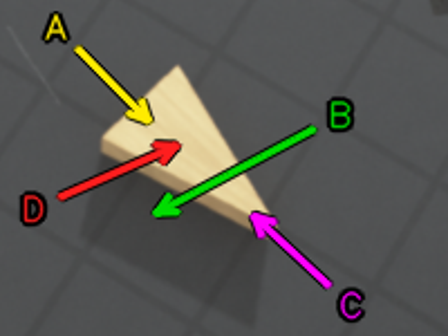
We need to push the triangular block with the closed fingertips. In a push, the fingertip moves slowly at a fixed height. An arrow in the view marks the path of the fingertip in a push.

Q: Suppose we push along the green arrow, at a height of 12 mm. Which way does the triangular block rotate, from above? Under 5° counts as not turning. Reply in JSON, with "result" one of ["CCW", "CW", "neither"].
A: {"result": "CW"}

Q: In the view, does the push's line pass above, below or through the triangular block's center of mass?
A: Below it

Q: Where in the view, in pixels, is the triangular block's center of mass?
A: [182, 149]

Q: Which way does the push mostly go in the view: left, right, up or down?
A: left

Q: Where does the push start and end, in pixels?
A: From [312, 129] to [157, 212]
